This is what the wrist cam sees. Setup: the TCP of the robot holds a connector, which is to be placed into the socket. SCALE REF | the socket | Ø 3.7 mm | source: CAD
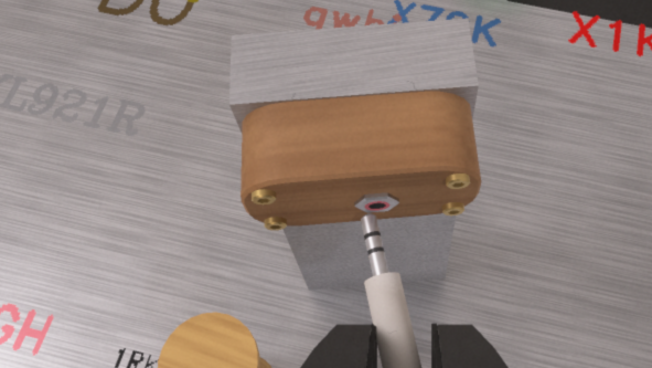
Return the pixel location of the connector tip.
(367, 215)
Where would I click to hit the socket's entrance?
(377, 205)
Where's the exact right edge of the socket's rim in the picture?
(385, 205)
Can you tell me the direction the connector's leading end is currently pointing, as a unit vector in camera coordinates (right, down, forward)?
[-0.23, -0.84, 0.49]
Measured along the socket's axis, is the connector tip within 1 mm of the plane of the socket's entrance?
Yes
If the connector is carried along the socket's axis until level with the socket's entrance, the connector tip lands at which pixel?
(367, 214)
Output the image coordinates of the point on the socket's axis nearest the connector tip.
(377, 207)
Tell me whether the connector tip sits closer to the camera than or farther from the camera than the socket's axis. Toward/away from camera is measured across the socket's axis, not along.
Farther
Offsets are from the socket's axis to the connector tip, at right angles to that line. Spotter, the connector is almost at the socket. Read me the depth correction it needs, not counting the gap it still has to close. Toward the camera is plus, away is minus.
+4.9 mm
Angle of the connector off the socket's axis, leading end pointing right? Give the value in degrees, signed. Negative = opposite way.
-9
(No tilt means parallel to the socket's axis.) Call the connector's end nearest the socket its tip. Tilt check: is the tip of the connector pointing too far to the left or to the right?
left
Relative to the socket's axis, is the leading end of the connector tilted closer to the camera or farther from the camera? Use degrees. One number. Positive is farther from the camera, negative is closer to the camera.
0
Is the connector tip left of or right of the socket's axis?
Left
